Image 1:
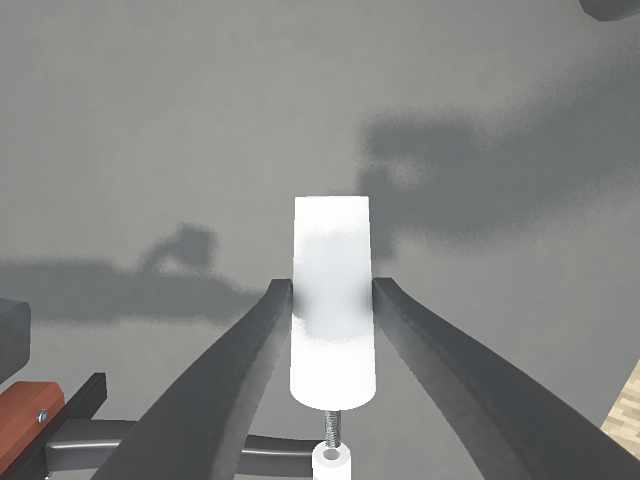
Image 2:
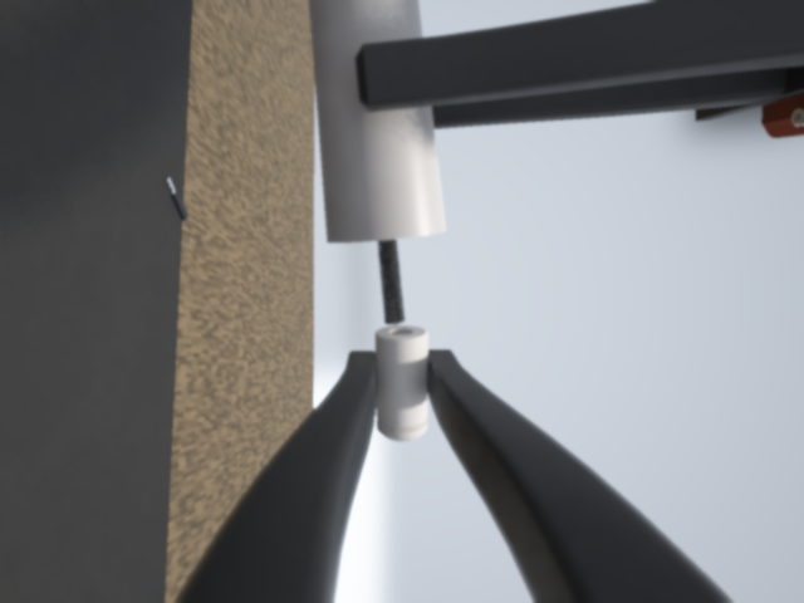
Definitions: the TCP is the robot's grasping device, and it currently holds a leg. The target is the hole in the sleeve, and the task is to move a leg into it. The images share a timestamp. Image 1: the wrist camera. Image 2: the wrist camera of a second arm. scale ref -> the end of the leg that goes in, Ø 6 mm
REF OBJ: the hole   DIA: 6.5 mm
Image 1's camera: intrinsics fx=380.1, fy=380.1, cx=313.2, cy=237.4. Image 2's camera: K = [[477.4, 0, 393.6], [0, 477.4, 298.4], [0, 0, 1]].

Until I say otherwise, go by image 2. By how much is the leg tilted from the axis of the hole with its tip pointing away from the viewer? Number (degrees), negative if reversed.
-1
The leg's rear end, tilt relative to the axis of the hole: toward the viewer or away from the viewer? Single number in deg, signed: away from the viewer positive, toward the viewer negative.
1
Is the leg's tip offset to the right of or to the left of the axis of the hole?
Left
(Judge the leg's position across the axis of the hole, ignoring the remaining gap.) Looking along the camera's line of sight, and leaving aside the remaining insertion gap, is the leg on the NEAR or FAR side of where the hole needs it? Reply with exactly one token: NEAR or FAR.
FAR
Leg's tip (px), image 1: [333, 444]
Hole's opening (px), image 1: [331, 453]
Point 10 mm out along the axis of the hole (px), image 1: [331, 430]
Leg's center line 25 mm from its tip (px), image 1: [332, 381]
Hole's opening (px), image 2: [401, 331]
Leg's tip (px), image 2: [394, 322]
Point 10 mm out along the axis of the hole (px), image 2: [401, 295]
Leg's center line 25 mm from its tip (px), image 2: [385, 229]
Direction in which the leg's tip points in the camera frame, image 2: [0.09, 0.98, 0.19]
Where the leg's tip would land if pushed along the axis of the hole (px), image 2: [394, 331]
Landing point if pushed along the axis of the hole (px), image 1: [333, 449]
